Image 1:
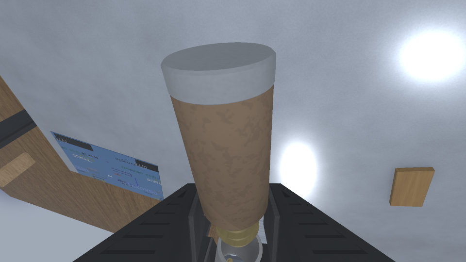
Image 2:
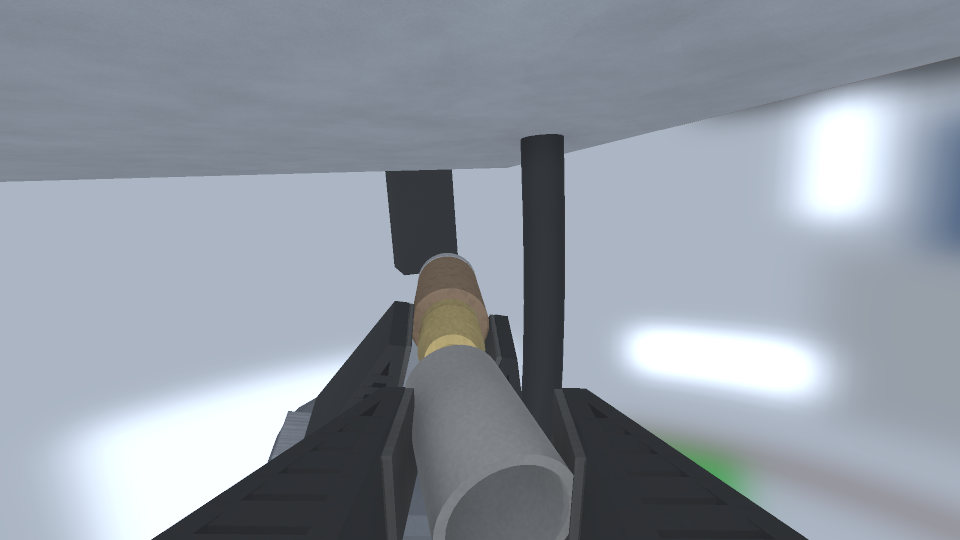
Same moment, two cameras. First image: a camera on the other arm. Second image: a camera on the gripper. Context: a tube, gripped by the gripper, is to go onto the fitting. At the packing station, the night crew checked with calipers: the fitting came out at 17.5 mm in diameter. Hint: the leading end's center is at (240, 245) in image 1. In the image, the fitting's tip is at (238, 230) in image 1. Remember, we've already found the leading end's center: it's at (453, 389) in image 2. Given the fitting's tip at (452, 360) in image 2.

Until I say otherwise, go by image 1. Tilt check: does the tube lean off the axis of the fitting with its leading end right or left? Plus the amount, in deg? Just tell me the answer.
11° right
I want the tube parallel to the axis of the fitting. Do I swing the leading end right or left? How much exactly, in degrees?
11° left
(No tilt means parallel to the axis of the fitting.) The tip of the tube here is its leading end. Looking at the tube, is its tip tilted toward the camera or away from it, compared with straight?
toward
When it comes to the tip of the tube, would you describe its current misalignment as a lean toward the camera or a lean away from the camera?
Toward
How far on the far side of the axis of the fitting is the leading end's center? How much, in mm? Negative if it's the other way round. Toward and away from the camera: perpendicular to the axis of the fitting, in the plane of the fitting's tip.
0.0
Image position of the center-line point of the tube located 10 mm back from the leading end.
(237, 254)
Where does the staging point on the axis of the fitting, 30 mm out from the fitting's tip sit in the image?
(241, 261)
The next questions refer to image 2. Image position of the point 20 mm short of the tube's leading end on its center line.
(481, 453)
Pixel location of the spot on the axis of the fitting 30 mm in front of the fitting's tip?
(457, 441)
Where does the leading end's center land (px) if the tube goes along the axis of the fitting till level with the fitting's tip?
(451, 359)
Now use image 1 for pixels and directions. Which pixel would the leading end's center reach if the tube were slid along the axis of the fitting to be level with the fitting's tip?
(238, 229)
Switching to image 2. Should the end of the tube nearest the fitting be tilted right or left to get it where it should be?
right
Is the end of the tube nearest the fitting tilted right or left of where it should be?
left
